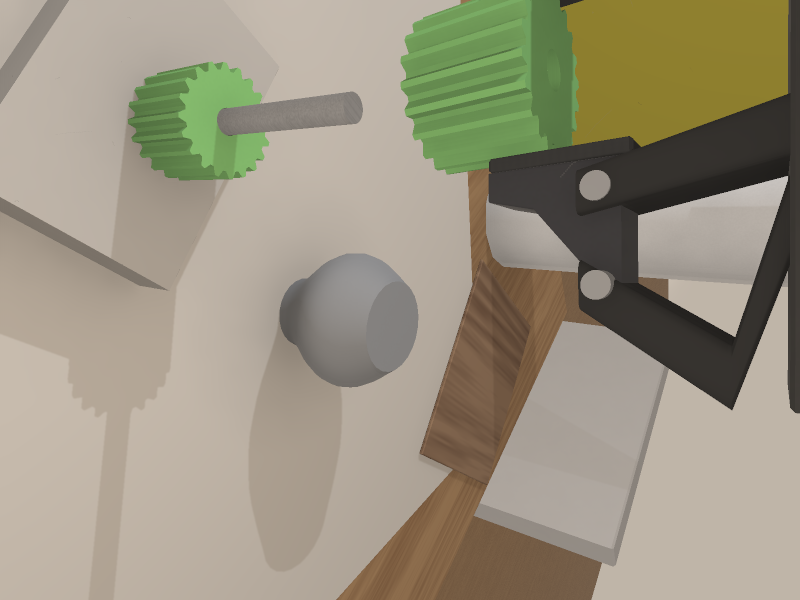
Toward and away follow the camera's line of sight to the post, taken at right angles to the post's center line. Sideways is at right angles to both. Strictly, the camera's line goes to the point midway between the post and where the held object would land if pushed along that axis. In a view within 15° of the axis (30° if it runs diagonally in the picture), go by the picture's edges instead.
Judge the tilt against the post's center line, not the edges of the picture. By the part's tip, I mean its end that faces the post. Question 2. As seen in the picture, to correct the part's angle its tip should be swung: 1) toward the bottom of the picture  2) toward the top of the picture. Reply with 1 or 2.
2
